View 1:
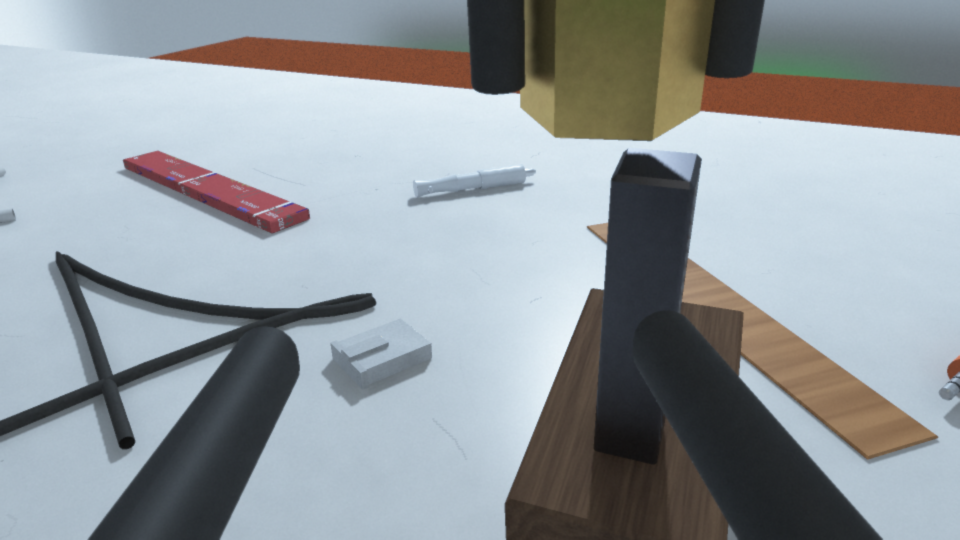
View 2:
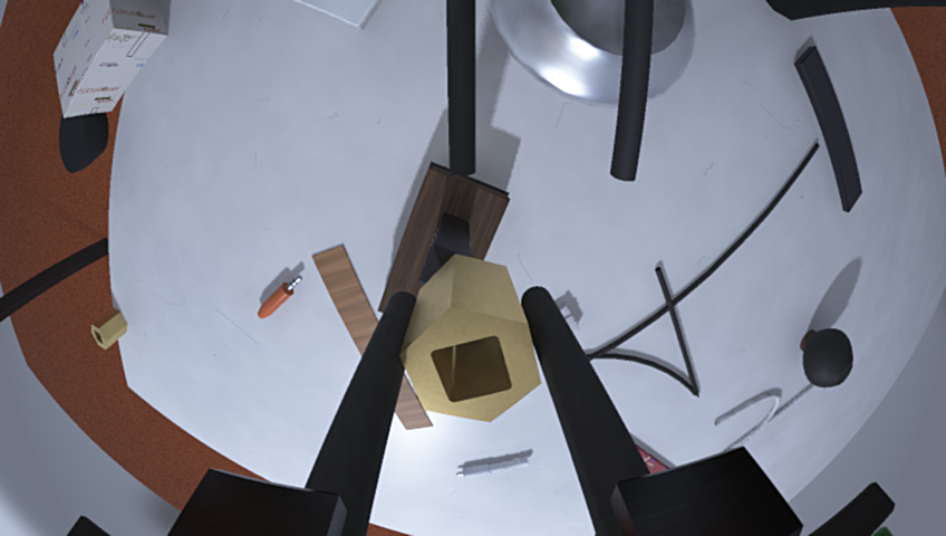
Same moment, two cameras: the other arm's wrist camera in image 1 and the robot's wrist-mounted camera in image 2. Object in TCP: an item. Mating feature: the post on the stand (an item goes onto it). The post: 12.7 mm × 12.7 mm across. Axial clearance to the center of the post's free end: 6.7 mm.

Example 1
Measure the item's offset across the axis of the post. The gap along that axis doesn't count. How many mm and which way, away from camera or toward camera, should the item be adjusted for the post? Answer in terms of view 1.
4.3 mm toward the camera.

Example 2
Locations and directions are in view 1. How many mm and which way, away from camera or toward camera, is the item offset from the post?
4.3 mm away from the camera.

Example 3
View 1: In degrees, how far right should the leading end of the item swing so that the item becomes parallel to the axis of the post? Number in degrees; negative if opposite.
0.0

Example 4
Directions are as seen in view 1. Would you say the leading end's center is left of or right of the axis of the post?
left

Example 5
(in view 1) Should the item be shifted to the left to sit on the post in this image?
No
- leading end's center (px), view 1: [607, 111]
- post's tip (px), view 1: [657, 163]
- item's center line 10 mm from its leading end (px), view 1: [611, 48]
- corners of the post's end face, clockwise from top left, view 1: [628, 147], [696, 153], [690, 181], [616, 174]
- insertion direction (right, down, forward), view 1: [0.05, 0.84, 0.54]
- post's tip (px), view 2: [444, 271]
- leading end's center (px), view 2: [469, 300]
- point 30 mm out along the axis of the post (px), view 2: [437, 316]
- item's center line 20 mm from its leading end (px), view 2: [471, 335]
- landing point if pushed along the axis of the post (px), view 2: [469, 291]
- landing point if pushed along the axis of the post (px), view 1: [605, 150]
